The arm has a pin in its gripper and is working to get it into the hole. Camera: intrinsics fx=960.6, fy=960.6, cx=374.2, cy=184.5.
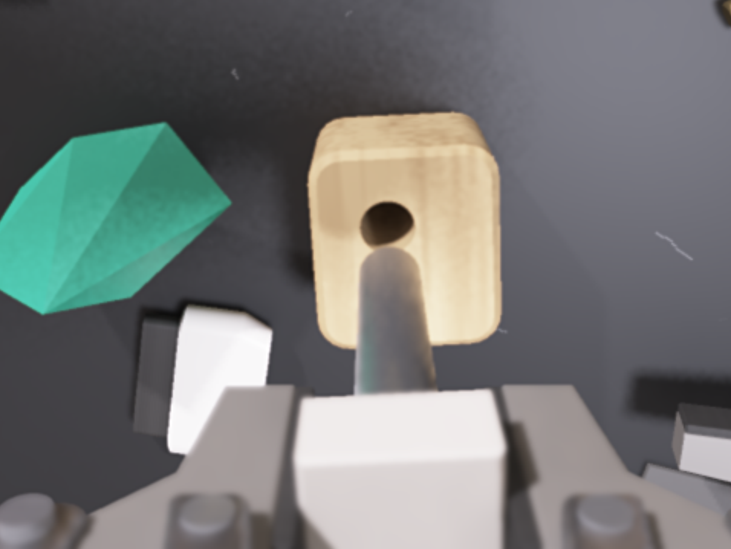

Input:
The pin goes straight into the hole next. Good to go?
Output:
Yes. It's lined up and straight, so guide it straight in.
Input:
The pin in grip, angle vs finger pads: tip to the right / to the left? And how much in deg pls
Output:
0°
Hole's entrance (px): (387, 227)
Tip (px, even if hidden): (389, 275)
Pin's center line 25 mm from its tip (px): (393, 346)
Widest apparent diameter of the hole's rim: 56 px
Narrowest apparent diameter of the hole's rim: 53 px
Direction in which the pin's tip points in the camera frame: [-0.01, -0.28, 0.96]
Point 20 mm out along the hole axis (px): (389, 269)
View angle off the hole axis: 19°
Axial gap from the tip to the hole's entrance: 22.5 mm
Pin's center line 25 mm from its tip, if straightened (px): (392, 347)
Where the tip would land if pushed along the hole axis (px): (387, 227)
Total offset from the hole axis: 0.0 mm
